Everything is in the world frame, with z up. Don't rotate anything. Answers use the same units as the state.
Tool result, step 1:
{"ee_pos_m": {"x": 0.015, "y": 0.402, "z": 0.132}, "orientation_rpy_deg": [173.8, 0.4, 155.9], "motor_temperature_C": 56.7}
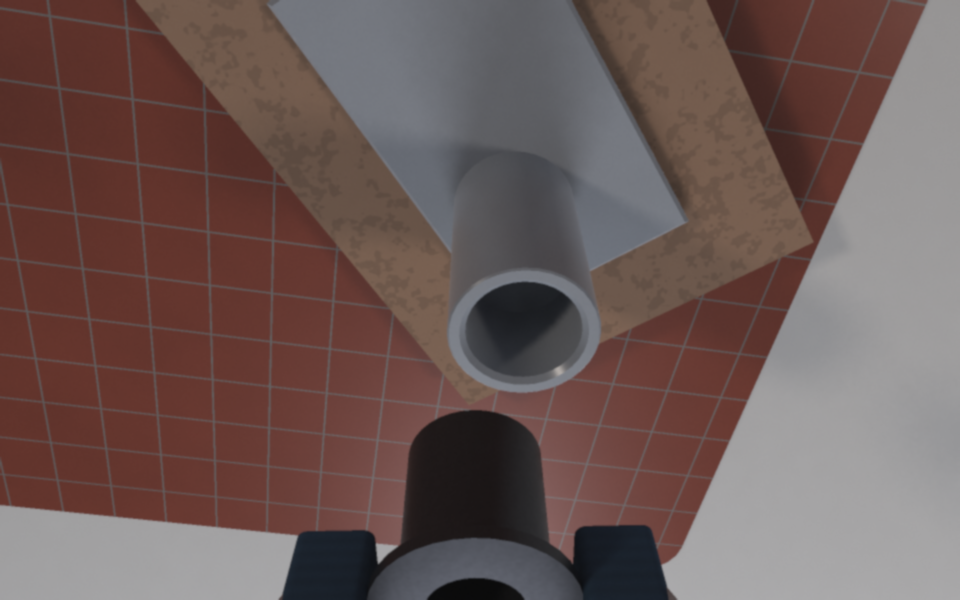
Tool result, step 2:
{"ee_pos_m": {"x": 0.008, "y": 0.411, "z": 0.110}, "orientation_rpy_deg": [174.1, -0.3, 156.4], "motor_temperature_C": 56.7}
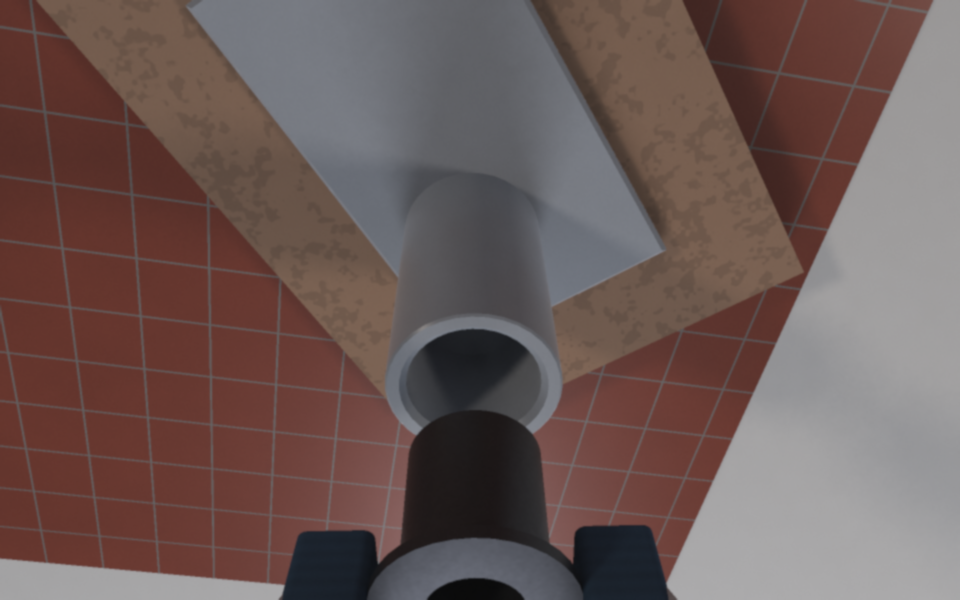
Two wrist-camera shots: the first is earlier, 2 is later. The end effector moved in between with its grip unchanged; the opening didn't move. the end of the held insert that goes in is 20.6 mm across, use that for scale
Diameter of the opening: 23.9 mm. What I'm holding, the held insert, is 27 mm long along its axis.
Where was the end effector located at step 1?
{"x": 0.015, "y": 0.402, "z": 0.132}

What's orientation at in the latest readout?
[174.1, -0.3, 156.4]
